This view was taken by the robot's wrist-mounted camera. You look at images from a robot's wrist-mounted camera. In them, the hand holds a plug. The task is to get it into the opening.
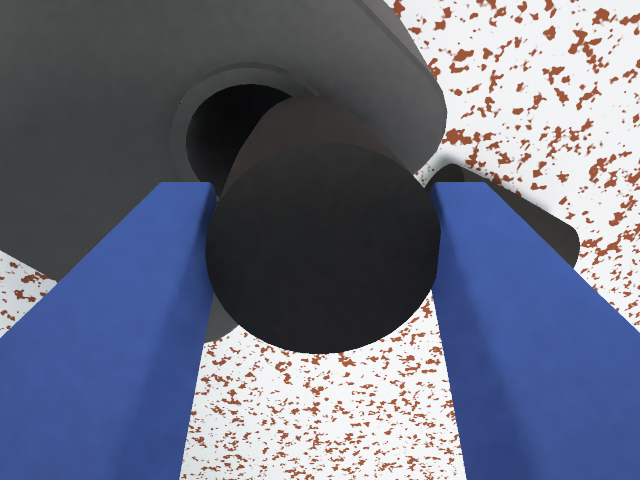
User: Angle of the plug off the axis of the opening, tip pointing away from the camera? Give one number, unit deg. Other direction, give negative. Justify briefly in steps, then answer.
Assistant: If it were straight, the plug would be seen about 27° from end-on
It's seen about 16° from end-on
Its back end leans 27 - 16 = 11° towards the camera, so its tip points away from the camera
Answer: 11
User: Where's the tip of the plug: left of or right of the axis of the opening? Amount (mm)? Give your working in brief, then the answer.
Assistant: Tip at [307, 154], opening at [254, 150]
Gap along the axis ≈ 3.2 mm
Pushed straight in, it lands at [307, 145]
Its miss has a component of 52.4 px right
Scale that way ≈ 5.82 px/mm
Offset = 52.4 / 5.82 = 9.0 mm
Answer: right, 9.0 mm
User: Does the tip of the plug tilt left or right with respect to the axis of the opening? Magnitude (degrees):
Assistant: left, 1°
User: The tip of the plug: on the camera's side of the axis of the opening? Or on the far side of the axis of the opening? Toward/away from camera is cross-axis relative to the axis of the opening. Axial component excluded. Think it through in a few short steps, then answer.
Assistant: Tip at [307, 154], opening at [254, 150]
Gap along the axis ≈ 3.2 mm
Pushed straight in, it lands at [307, 145]
Its miss has a component of 10.4 px towards the camera
Scale that way ≈ 5.27 px/mm
Offset = 10.4 / 5.27 = 2.0 mm
Answer: camera's side
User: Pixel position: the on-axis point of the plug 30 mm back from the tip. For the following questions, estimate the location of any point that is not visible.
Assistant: [320, 227]
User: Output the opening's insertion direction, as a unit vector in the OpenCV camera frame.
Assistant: [-0.02, -0.58, 0.81]
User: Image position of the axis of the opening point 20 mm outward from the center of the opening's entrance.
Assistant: [243, 213]
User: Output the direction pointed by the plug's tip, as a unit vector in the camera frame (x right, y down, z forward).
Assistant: [-0.07, -0.43, 0.90]
